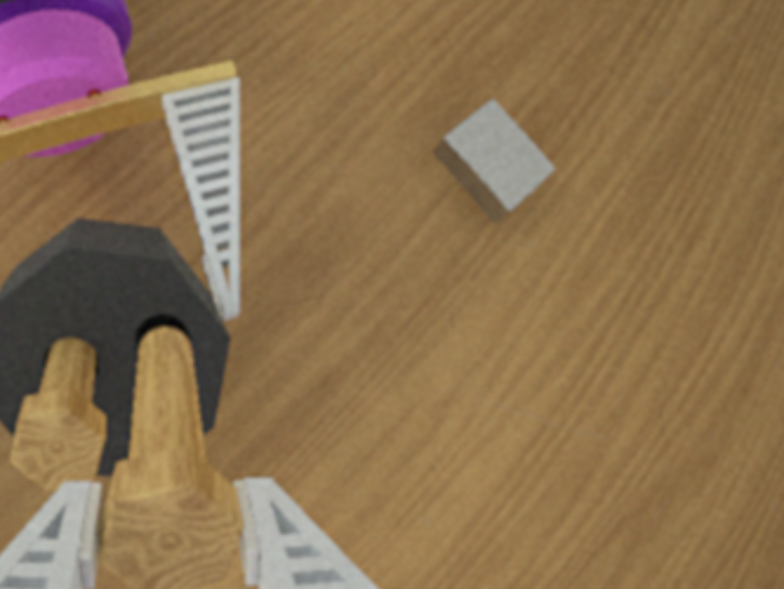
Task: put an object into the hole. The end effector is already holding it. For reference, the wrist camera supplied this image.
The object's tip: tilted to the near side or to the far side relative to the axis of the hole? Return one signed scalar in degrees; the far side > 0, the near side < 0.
2
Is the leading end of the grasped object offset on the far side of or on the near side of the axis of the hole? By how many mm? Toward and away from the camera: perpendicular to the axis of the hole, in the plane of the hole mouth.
Near side, 3.1 mm
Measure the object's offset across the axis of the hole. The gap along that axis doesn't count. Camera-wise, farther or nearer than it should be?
Nearer
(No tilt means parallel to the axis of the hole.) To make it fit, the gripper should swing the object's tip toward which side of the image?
Left
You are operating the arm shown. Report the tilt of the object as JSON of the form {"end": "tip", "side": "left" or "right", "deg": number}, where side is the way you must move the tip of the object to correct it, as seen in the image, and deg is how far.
{"end": "tip", "side": "left", "deg": 3}
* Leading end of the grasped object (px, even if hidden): [165, 351]
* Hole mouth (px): [162, 340]
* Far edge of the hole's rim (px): [167, 366]
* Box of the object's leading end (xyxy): [143, 330, 187, 371]
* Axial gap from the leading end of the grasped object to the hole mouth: 17.3 mm
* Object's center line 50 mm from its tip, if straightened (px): [182, 439]
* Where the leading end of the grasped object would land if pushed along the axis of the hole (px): [161, 330]
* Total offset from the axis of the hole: 3.2 mm
